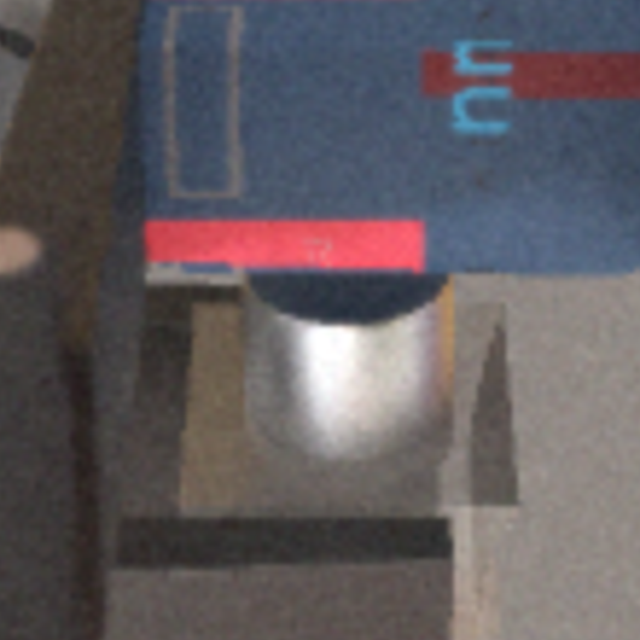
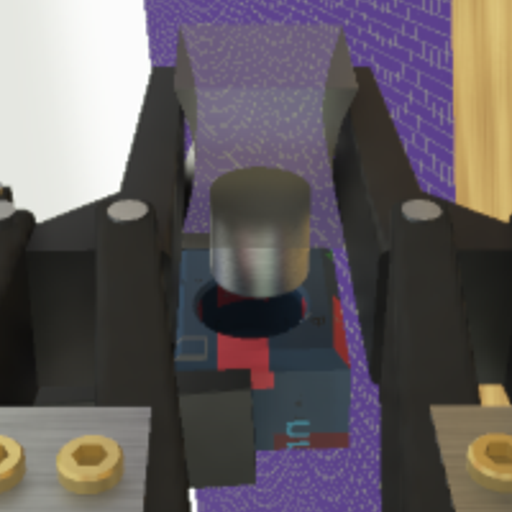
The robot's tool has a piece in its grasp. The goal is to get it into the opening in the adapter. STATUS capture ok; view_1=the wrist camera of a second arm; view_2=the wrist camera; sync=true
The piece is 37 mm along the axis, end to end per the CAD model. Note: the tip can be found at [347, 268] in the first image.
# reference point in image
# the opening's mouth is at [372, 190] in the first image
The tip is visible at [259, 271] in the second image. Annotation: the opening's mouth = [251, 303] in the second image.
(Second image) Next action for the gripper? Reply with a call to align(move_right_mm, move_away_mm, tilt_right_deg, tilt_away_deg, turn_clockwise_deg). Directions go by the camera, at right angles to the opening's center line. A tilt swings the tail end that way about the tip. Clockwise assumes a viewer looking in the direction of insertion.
align(-1.3, 1.7, -2, -1, 0)
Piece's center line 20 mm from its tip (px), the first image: [349, 486]
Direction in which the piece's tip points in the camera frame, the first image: [-0.01, -0.86, -0.51]
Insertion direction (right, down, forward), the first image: [0.00, -0.88, -0.48]
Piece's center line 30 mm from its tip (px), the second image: [262, 101]
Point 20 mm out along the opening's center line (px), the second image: [249, 197]
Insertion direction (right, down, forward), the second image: [0.02, 0.88, 0.47]
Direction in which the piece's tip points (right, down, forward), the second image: [-0.01, 0.89, 0.46]
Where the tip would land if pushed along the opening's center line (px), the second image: [260, 309]
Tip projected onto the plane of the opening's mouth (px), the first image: [348, 180]
